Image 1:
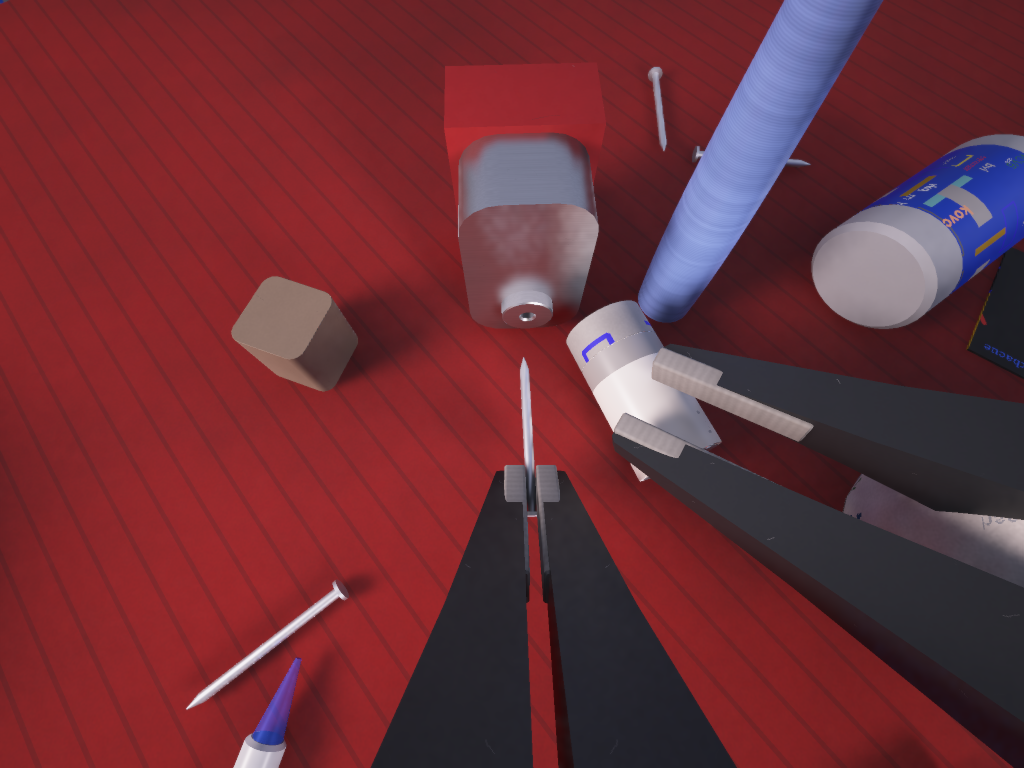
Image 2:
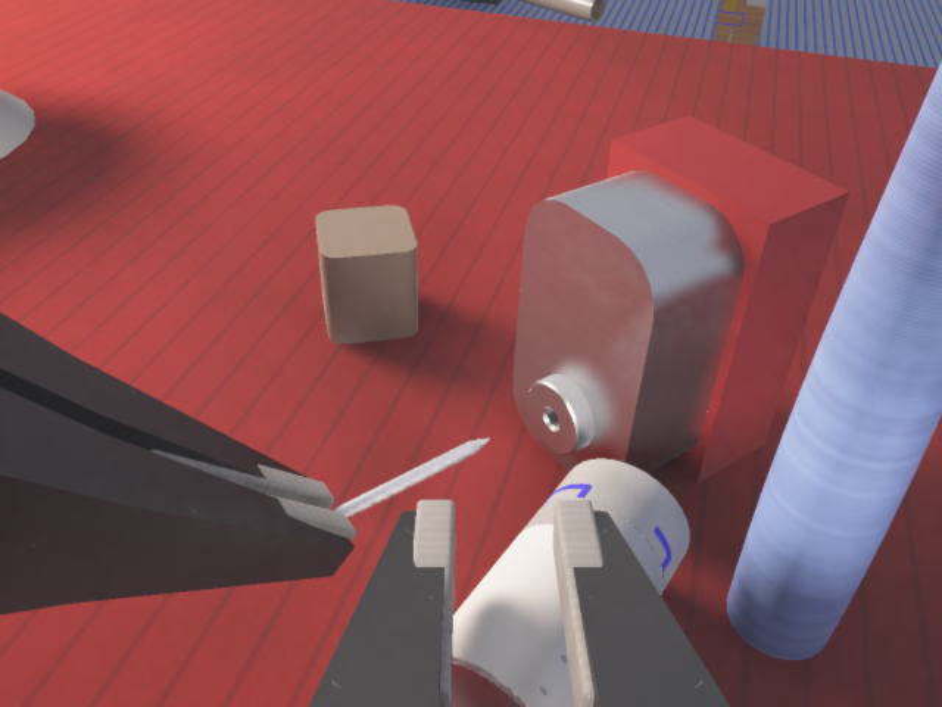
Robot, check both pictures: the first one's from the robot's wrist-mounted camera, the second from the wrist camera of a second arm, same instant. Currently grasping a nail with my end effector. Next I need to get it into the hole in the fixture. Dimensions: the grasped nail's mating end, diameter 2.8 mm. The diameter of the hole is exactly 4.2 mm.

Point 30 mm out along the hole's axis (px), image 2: (428, 477)
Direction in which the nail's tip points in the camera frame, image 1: [-0.04, -0.94, 0.33]
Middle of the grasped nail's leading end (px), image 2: (489, 439)
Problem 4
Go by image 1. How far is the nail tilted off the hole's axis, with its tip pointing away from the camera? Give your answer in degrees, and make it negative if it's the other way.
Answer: -2
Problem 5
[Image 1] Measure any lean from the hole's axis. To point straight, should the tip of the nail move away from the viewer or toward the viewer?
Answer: away
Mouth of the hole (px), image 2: (551, 418)
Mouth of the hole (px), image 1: (527, 316)
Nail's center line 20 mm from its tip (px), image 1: (527, 420)
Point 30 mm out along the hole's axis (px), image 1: (532, 405)
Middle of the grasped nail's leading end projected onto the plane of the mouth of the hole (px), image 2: (545, 412)
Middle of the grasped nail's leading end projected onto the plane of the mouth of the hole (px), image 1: (521, 316)
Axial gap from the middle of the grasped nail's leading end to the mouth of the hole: 14 mm
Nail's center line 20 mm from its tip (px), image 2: (403, 482)
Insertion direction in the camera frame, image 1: [-0.04, -0.93, 0.37]
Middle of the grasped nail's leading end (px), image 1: (523, 357)
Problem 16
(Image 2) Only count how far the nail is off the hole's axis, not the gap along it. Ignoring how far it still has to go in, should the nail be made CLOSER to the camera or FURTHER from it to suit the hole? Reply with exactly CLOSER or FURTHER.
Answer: CLOSER
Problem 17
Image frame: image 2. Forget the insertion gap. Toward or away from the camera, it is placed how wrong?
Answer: Too far away from the camera
